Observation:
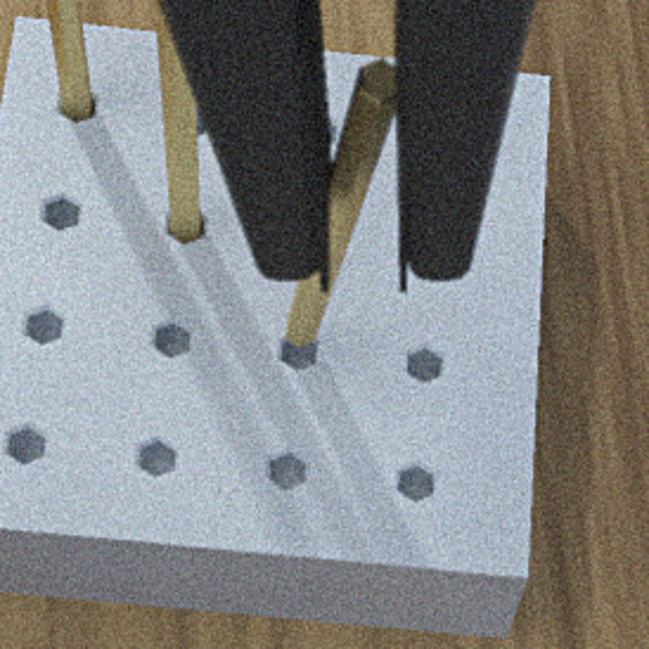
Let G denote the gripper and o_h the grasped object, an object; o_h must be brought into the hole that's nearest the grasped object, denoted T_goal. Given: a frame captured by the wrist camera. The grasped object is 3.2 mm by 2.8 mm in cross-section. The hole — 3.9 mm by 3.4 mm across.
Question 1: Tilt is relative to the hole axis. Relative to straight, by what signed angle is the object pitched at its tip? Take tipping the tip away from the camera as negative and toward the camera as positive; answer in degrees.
-16°

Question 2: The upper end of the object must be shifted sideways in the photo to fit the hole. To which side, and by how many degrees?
Left, 5°

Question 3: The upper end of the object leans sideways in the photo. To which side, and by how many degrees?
Right, 5°

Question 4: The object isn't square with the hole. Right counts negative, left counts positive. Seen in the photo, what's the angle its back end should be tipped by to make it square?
5°
